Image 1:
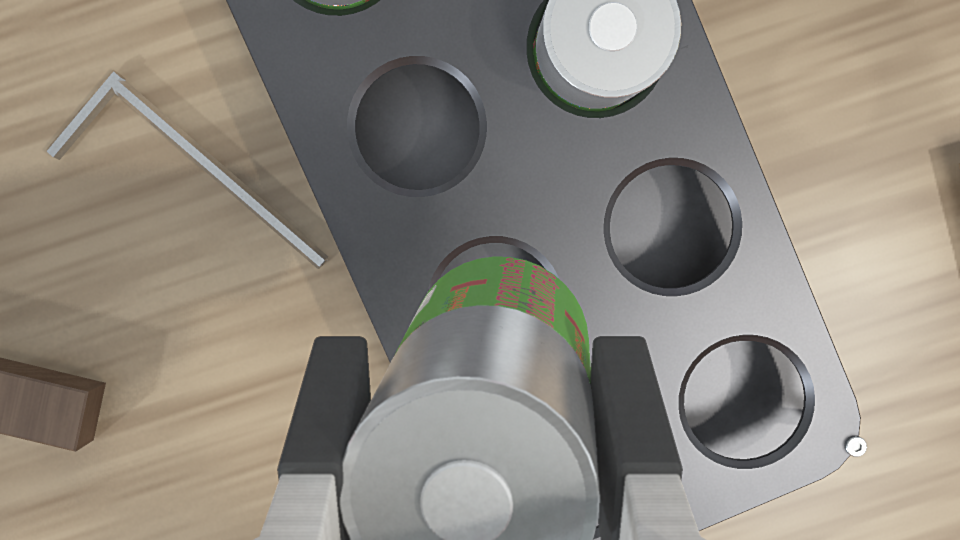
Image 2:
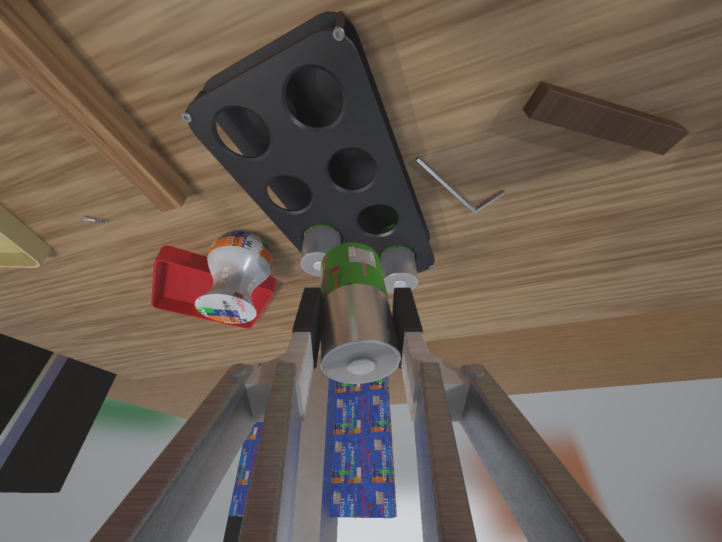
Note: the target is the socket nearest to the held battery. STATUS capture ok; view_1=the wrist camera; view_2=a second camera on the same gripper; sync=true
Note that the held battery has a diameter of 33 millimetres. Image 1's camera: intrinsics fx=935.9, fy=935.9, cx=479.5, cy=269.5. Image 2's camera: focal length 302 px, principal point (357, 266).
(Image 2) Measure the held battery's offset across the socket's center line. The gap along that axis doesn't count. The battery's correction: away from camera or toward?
Toward the camera.
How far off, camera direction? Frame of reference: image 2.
3 mm too far from the camera.
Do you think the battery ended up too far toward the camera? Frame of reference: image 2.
No
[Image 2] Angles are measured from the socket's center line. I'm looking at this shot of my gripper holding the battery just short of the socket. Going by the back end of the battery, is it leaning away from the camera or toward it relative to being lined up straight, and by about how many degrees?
Toward the camera, 10°
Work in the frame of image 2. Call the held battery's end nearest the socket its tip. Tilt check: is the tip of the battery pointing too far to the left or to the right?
left
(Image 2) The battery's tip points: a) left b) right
a
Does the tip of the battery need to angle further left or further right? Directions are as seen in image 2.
Further right
